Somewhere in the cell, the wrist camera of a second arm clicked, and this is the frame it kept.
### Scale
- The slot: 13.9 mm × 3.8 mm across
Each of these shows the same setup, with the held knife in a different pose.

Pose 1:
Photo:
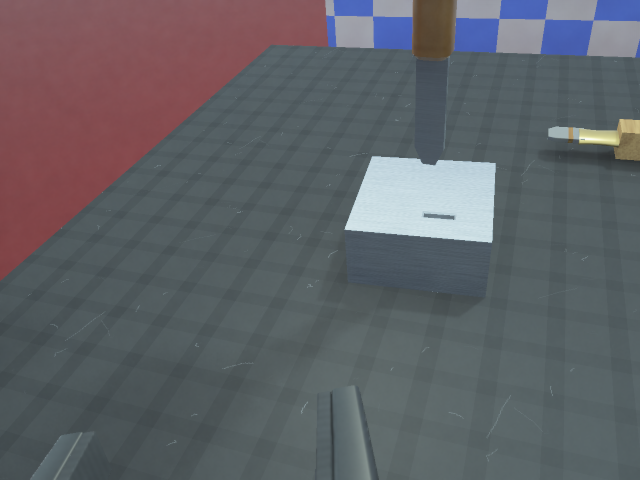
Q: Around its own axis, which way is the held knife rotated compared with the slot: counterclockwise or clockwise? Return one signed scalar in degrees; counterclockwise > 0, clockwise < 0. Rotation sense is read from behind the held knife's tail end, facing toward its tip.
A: -10
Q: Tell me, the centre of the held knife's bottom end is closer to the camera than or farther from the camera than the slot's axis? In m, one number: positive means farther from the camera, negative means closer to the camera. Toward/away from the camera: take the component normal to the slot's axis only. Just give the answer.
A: +0.0003
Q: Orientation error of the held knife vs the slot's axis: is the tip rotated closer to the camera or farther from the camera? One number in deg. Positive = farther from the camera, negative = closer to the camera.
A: 0
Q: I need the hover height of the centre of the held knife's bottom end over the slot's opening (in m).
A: 0.0266 m

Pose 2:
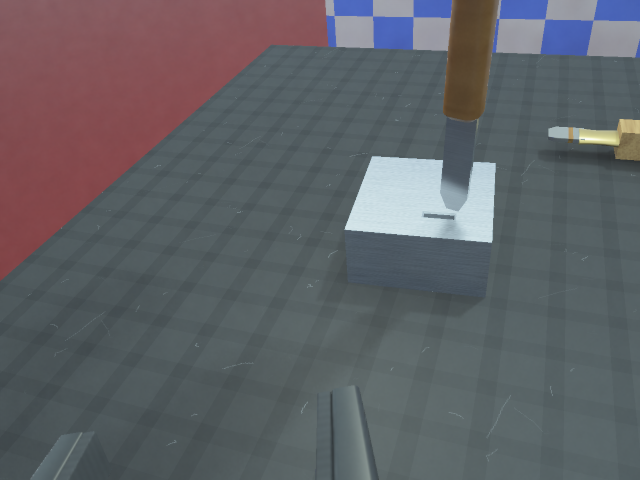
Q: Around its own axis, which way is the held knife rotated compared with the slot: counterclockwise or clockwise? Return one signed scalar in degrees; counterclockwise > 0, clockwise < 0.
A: -17
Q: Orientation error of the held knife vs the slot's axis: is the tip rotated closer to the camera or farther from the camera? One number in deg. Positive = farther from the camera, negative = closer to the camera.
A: +3
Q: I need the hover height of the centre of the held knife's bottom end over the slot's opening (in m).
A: 0.0037 m

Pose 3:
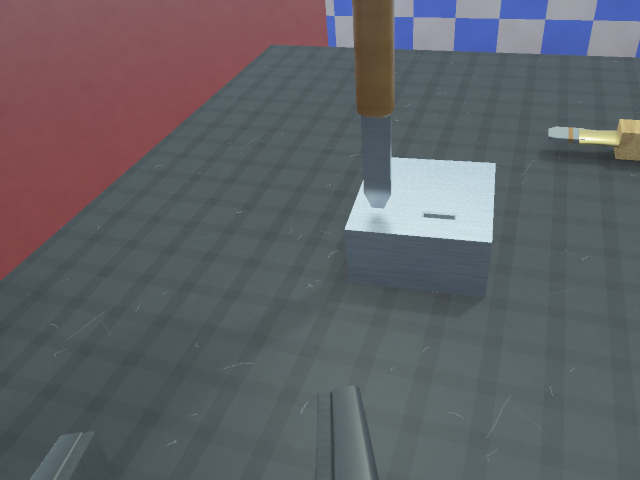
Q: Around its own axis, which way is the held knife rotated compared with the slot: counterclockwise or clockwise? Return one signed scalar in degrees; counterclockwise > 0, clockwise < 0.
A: 0
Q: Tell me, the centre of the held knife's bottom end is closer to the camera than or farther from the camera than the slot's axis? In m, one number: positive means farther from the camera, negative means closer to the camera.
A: +0.0022
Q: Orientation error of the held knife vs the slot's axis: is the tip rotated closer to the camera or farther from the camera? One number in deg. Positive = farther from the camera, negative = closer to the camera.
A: 0
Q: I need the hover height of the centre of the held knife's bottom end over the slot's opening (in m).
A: 0.0027 m

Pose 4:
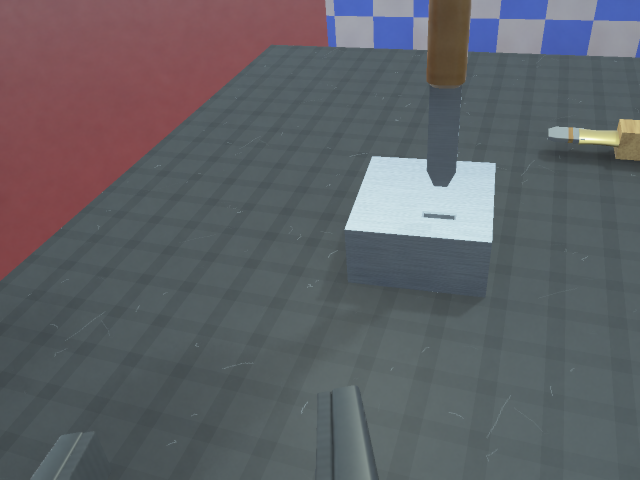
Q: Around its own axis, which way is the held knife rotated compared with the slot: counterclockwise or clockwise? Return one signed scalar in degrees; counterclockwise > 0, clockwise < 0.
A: 0
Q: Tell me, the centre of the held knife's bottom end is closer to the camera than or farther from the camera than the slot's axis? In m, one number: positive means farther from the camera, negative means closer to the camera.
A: 0.0000
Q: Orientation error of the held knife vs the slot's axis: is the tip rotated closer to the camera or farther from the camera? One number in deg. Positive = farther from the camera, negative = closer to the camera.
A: 0
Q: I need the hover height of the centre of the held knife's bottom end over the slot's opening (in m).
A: 0.0158 m

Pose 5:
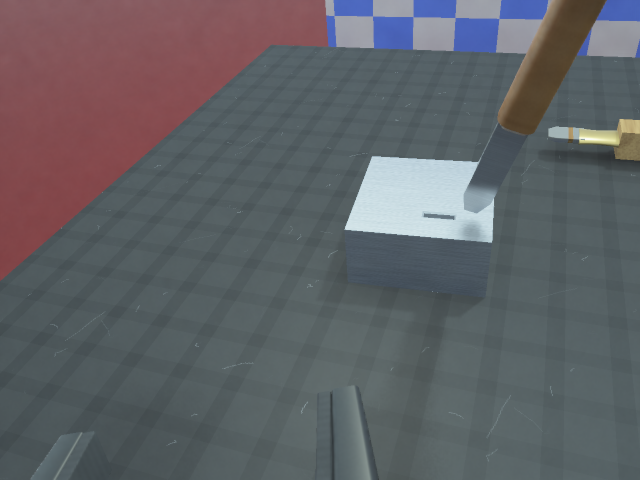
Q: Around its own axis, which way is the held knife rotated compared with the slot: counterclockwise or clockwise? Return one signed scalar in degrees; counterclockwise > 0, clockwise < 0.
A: -1
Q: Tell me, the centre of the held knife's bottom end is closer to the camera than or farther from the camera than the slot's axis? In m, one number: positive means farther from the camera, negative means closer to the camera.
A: -0.0003
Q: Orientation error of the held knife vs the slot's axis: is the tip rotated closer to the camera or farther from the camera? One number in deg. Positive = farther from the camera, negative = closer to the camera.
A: +8
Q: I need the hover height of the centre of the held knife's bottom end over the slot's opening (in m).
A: 0.0037 m

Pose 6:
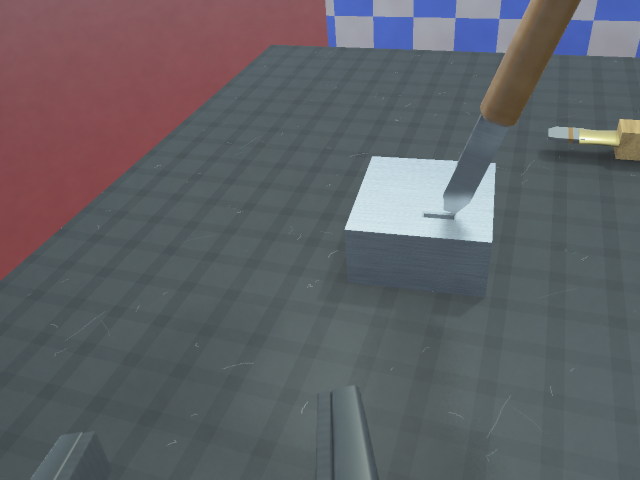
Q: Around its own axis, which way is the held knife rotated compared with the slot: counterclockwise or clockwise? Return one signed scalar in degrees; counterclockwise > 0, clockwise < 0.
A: +5
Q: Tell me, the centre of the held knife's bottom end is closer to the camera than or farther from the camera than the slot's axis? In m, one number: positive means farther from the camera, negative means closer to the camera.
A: -0.0002
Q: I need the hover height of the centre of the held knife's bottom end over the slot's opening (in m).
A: 0.0025 m
